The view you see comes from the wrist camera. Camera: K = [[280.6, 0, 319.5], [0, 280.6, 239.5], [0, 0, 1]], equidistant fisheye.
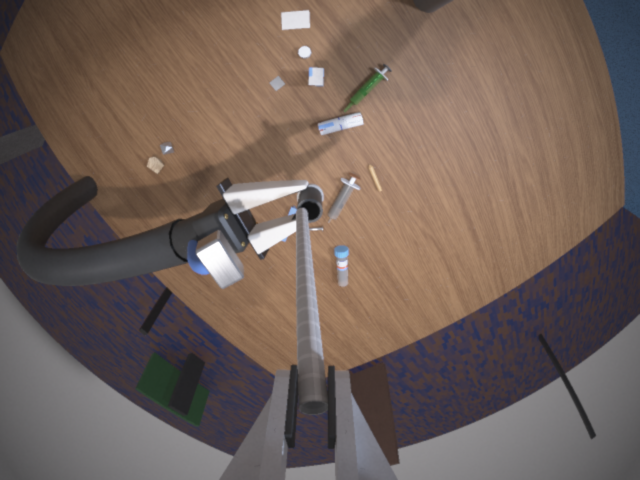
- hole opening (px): (309, 210)
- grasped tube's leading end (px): (301, 213)
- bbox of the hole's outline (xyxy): [299, 201, 320, 220]
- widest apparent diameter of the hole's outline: 21 px
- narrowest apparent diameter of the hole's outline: 19 px
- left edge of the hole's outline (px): (299, 210)
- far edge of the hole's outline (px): (308, 220)
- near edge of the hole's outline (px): (310, 201)
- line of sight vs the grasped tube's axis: 20 deg
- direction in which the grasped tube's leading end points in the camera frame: [-0.08, -0.43, 0.90]
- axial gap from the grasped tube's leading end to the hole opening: 0.004 m
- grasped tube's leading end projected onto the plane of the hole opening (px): (301, 211)
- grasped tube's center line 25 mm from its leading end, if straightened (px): (300, 227)
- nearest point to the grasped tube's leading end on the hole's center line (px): (309, 213)

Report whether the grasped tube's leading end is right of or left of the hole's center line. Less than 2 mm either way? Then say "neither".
left

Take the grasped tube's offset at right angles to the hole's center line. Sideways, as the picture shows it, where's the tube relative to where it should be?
Too far left

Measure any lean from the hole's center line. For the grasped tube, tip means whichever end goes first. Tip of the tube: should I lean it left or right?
Right.

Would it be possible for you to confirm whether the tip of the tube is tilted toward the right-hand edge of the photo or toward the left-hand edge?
It is tilted toward the left-hand edge.

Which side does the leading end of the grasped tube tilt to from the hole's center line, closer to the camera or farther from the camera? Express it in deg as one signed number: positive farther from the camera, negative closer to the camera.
4

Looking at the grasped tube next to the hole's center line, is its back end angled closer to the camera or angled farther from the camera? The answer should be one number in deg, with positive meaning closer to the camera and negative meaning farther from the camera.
4
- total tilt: 5 deg
